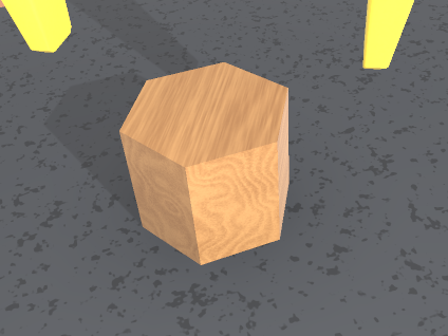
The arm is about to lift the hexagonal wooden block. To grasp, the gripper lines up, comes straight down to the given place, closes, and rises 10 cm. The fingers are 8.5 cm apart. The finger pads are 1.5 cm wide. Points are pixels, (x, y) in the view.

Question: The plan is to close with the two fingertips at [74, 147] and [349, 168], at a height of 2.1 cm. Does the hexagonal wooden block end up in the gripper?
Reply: Yes
